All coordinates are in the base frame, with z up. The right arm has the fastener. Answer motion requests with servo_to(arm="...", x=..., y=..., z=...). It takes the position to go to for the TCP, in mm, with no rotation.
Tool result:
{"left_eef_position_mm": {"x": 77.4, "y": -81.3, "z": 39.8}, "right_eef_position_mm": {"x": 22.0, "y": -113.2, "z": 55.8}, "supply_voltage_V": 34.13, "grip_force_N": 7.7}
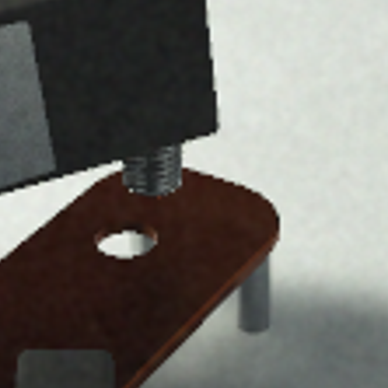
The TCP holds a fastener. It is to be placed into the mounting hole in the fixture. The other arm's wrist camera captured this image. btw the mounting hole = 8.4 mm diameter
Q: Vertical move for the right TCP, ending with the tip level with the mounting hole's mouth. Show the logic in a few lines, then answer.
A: Now at {"x": 22.0, "y": -113.2, "z": 55.8}
Move by {"x": 0.0, "y": 0.0, "z": -8.7}
x: 22.0 + 0.0 = 22.0
y: -113.2 + 0.0 = -113.2
z: 55.8 - 8.7 = 47.1
Answer: servo_to(arm="right", x=22.0, y=-113.2, z=47.1)
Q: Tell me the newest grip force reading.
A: 7.7 N
